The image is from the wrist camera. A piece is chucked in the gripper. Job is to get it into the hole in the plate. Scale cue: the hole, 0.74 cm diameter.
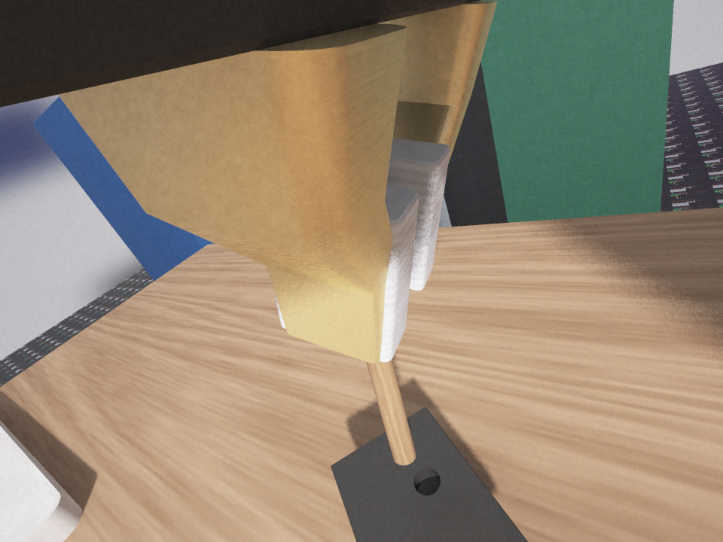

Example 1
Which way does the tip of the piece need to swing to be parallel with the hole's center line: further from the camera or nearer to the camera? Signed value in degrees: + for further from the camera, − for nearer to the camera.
10
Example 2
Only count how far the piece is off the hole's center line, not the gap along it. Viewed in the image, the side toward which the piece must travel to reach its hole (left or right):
Right
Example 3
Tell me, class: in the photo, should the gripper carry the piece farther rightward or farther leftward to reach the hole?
It should carry it farther rightward.
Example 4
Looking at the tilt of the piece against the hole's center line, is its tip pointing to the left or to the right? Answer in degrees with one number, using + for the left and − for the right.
9
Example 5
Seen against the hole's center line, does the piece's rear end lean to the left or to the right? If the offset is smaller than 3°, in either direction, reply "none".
right
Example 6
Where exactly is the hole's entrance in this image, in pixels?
(426,481)
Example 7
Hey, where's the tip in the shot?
(405,457)
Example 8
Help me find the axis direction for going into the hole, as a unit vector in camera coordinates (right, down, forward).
[0.34, 0.81, 0.48]
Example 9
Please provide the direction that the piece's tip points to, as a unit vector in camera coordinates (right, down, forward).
[0.25, 0.92, 0.30]
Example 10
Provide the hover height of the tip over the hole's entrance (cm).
1.26
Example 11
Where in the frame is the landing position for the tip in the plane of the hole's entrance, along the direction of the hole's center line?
(418,483)
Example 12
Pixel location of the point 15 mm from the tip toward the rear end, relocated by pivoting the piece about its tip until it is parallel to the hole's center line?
(386,420)
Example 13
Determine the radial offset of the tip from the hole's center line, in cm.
0.24
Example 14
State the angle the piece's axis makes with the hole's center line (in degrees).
13
